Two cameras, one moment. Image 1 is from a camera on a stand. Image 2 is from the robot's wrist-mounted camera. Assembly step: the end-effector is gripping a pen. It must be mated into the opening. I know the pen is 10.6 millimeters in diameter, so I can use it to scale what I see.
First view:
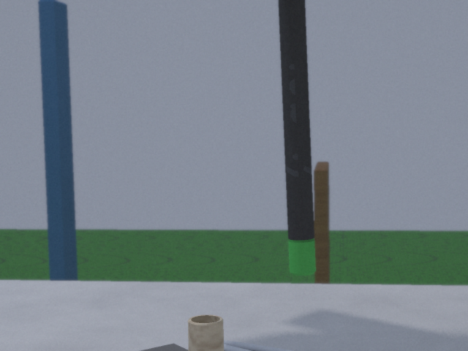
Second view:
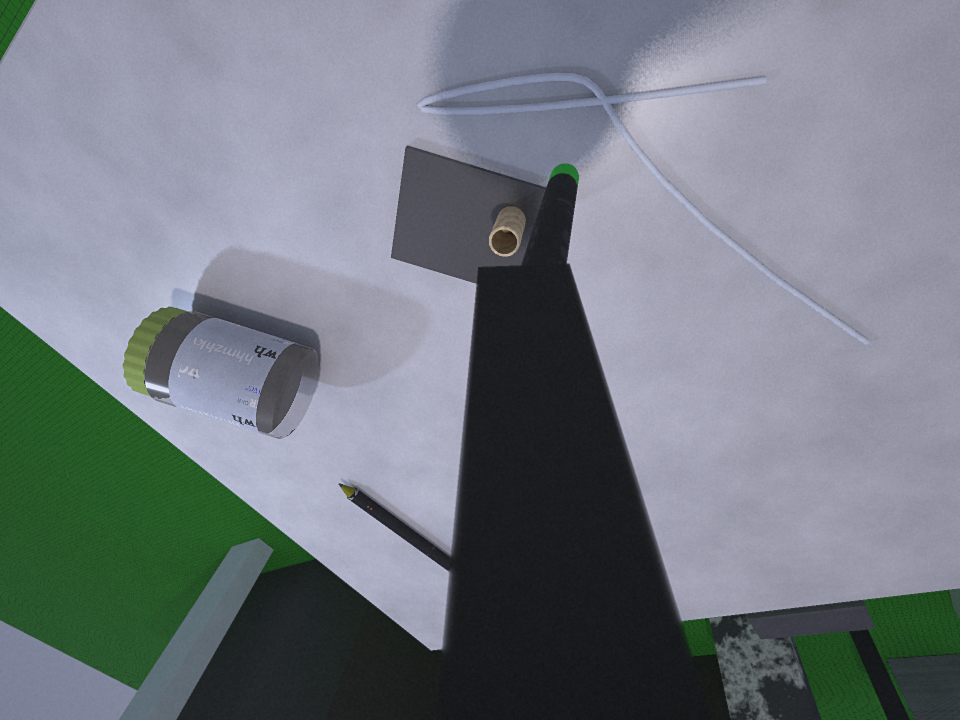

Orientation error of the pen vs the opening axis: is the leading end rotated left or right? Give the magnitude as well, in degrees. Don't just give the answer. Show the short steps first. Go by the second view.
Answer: Leading end at (564, 177)
50 mm back along its center line: (553, 225)
If it were straight, that would be at (559, 225)
The difference has a component of 6.2 px left
At about 3.51 px/mm, that's 6.2 / 3.51 = 1.8 mm
Its back end leans asin(1.8 / 50) = 2° that way, so its leading end points right
Answer: right, 2°
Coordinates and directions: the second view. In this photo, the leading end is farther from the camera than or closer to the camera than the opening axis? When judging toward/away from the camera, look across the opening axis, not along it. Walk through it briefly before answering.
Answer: The second view: leading end at (564, 177), opening at (504, 242)
The first view: leading end at (302, 273), opening at (205, 319)
Let g be the gap along the axis, d the offset away from the second view's camera, and s the offset to the right in the second view
s ≈ 17.3 mm
In the second view it looks -28.8 mm out along the axis: 0.39 g + 0.91 d - 0.09 s = -28.8
In the first view it looks 17.0 mm out along the axis: 0.96 g - 0.16 d - 0.22 s = 17.0
Solving: g = 15.6 mm, d = -36.6 mm
Answer: closer
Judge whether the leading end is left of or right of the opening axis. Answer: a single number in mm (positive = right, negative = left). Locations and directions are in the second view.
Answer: 17.3
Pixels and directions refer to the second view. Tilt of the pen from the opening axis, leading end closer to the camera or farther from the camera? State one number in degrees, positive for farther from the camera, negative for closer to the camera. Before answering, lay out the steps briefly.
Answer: If it were straight, the pen would be seen about 15° from end-on
It's seen about 15° from end-on
Its back end leans 15 - 15 = 0°
Answer: 0
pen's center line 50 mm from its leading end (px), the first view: (297, 149)
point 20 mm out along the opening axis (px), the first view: (204, 269)
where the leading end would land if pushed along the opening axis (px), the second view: (565, 166)
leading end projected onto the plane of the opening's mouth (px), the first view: (303, 311)
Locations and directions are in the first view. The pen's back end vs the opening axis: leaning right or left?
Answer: left
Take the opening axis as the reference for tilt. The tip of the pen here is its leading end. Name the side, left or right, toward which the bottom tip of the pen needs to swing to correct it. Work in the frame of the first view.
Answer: left
